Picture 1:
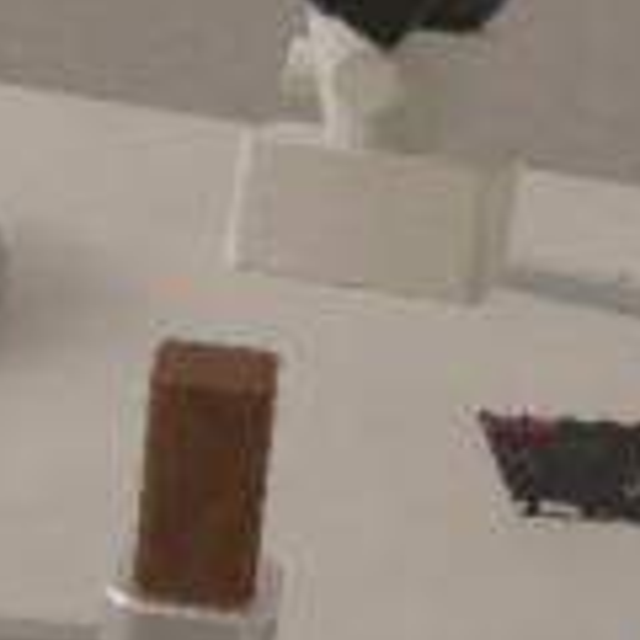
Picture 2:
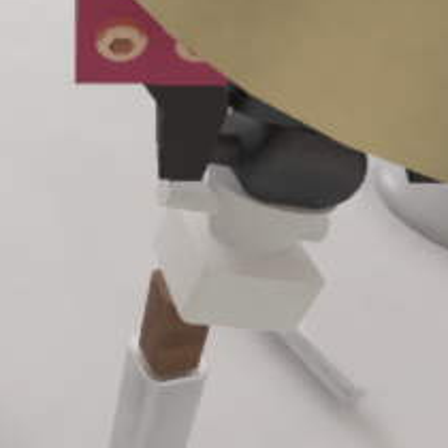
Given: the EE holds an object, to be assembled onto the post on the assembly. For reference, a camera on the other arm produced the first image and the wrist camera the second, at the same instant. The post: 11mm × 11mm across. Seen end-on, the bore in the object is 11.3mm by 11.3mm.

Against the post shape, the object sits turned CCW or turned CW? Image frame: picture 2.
CW

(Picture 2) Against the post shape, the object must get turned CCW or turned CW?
CCW

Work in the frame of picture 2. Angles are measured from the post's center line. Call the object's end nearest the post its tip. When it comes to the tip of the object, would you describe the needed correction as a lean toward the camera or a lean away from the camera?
Away

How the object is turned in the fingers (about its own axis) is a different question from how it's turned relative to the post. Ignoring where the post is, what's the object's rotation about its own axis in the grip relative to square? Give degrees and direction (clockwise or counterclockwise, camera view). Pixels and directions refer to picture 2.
9° counterclockwise

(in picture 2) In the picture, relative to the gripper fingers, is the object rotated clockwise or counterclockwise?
It's rotated counterclockwise.

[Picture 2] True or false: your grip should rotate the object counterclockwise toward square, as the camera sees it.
False

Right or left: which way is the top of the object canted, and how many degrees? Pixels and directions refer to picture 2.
Right, 10 degrees

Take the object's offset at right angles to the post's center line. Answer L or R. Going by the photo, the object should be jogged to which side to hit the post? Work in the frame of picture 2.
L

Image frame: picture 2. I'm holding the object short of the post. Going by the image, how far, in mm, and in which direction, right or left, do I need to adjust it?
6.3 mm, left

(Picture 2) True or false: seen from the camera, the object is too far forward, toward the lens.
True

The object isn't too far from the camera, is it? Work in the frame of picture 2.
No, it isn't.

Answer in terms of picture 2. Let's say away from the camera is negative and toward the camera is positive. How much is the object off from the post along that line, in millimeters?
+10.6 mm
